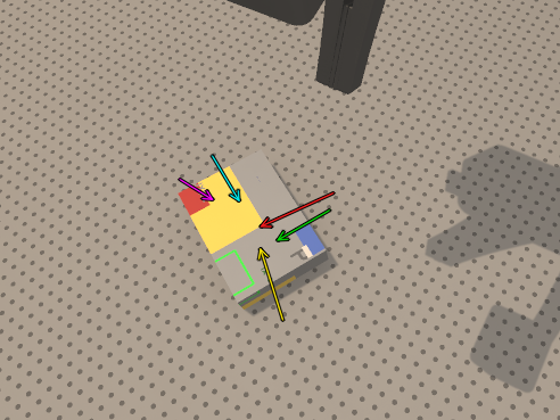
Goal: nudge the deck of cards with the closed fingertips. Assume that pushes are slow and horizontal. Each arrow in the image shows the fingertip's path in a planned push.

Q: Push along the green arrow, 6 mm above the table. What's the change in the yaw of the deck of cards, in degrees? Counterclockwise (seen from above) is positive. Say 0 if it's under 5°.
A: -17
